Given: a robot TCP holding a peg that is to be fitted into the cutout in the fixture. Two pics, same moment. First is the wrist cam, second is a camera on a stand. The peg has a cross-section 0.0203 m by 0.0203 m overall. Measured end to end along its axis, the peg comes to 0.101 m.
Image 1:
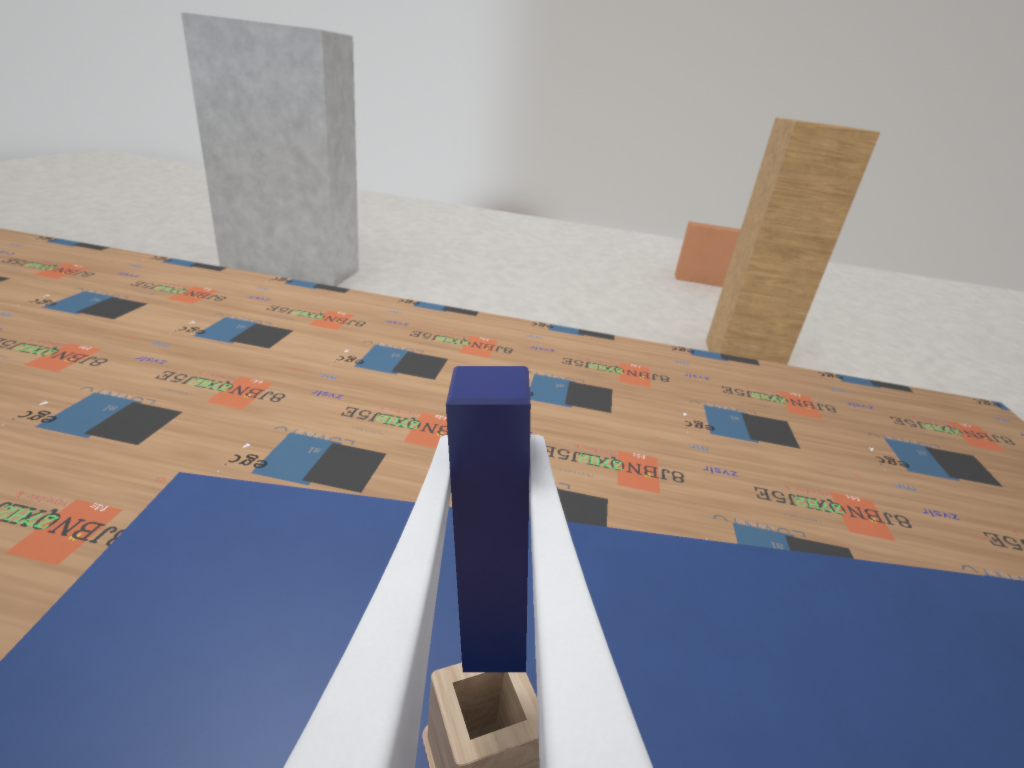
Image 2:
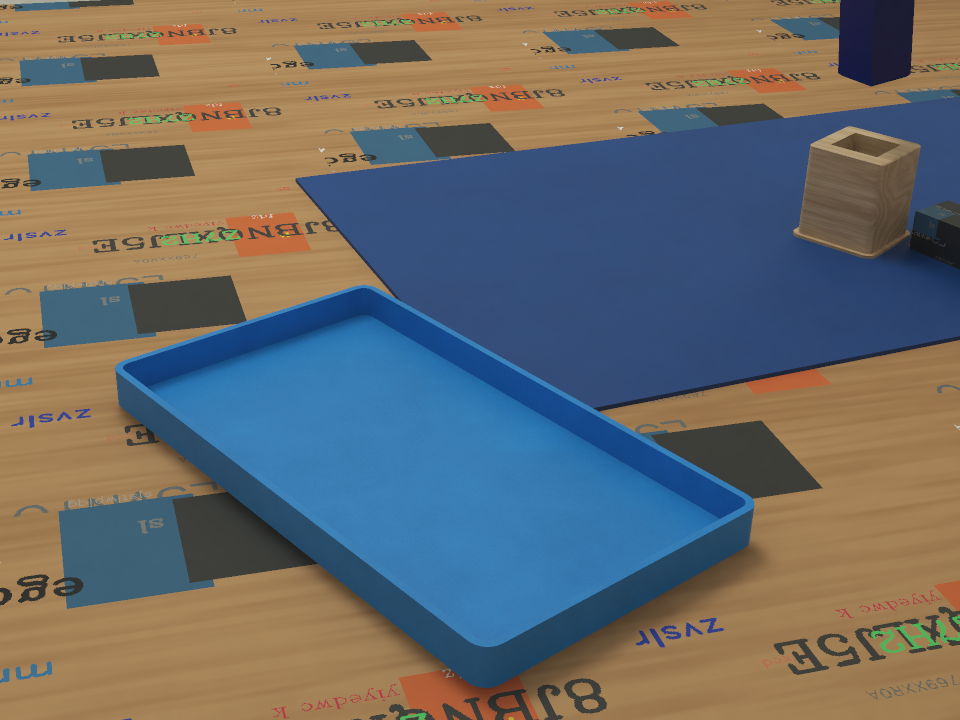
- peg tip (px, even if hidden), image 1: (495, 646)
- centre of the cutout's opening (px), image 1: (488, 700)
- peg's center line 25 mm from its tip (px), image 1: (494, 594)
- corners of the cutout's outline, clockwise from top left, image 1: (452, 682), (505, 666), (527, 719), (470, 740)
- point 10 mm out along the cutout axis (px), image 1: (491, 684)
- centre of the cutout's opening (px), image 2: (865, 144)
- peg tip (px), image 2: (873, 76)
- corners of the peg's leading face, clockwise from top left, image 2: (842, 75), (876, 66), (906, 76), (871, 86)
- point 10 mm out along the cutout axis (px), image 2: (869, 121)
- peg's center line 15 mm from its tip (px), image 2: (875, 40)
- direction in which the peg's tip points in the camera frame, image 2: [0.09, 0.87, 0.48]
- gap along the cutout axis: 29 mm
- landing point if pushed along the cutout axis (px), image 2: (863, 144)
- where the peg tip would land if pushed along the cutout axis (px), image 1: (487, 697)
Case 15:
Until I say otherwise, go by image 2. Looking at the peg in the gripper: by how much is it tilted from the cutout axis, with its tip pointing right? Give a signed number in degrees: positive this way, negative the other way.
6
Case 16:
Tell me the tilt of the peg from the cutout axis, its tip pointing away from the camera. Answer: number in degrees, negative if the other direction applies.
3
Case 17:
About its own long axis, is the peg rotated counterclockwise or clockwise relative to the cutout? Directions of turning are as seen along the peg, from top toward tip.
clockwise
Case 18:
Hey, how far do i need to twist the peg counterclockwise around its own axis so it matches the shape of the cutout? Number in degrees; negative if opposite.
22
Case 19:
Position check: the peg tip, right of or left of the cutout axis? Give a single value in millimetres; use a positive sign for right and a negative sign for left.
-1
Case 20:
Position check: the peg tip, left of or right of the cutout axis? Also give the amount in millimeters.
1 mm left
